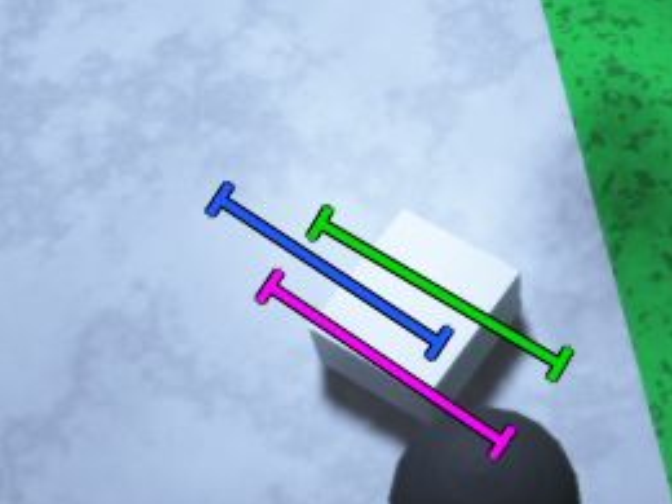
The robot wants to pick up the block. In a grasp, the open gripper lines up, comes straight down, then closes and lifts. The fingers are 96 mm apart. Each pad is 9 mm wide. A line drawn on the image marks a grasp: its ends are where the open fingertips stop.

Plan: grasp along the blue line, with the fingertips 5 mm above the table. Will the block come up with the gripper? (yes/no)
no
